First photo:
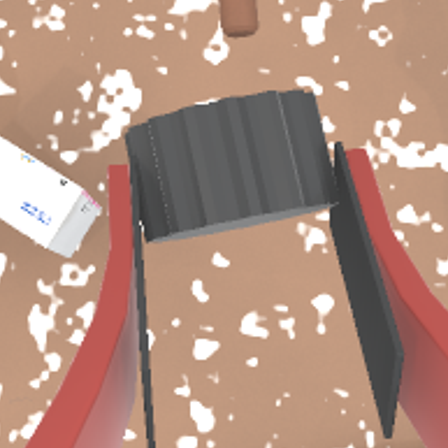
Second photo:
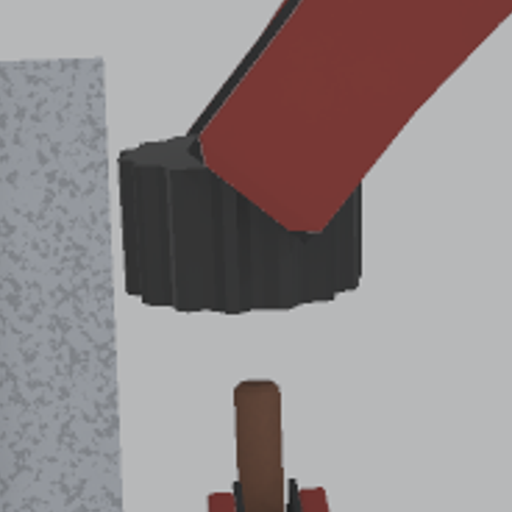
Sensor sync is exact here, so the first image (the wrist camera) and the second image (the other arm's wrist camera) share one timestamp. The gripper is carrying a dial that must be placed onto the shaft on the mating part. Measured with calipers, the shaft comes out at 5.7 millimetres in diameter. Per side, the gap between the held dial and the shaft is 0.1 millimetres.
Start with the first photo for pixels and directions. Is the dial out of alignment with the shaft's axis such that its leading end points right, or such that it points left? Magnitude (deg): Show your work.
Leading end at (218, 115)
10 mm back along its center line: (232, 180)
If it were straight, that would be at (224, 181)
The difference has a component of 8.7 px right
At about 6.74 px/mm, that's 8.7 / 6.74 = 1.3 mm
Its tail end leans asin(1.3 / 10) = 7° that way, so its leading end points left
Answer: Left, 7°
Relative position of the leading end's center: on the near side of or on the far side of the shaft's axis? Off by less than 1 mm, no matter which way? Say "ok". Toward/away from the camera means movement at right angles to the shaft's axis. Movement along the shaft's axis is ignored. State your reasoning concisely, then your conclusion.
The first photo: leading end at (218, 115), shaft at (240, 34)
The second photo: leading end at (242, 281), shaft at (256, 382)
Let g be the gap along the axis, d the offset away from the first photo's camera, and s the offset to the right in the first photo
s ≈ -4.4 mm
In the first photo it looks 11.9 mm out along the axis: 0.97 g + 0.23 d = 11.9
In the second photo it looks -1.3 mm across the axis (right is positive): -0.99 d + 0.17 s = -1.3
Solving: g = 12.1 mm, d = 0.6 mm
Answer: ok
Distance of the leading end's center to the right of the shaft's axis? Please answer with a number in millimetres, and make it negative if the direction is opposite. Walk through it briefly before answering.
Leading end at (218, 115), shaft at (240, 34)
Gap along the axis ≈ 12.1 mm
Pushed straight on, it lands at (211, 37)
Its miss has a component of 28.8 px left
Scale that way ≈ 6.58 px/mm
Offset = 28.8 / 6.58 = 4.4 mm
Answer: -4.4
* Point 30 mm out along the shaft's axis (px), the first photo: (258, 232)
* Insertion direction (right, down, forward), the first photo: [-0.06, -0.98, 0.21]
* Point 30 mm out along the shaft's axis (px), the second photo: (246, 135)
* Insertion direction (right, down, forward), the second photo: [0.06, 0.98, 0.19]
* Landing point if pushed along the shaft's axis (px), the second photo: (246, 376)
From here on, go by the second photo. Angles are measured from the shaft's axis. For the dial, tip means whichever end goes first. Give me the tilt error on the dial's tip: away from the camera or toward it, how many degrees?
Away from the camera, 7°
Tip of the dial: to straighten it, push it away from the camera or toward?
Toward
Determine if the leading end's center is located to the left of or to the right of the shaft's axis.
Left
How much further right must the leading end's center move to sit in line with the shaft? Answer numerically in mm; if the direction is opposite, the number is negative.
1.2
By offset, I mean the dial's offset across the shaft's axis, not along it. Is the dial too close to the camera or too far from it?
Too far
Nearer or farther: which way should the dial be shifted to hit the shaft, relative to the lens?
Nearer
